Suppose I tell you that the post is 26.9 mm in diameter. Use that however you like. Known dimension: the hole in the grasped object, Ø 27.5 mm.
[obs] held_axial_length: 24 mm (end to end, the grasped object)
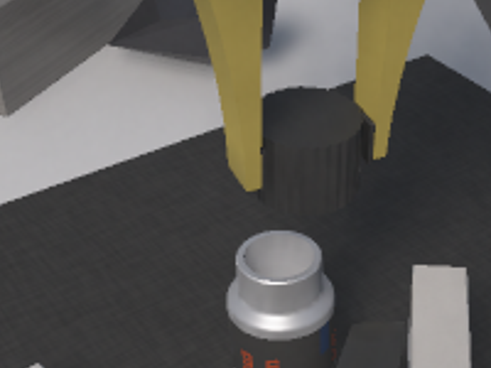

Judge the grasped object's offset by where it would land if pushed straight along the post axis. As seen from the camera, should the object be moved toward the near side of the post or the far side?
near
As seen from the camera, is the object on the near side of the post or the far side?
far
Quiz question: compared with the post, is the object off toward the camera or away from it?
Away from it
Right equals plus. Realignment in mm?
-8.8 mm
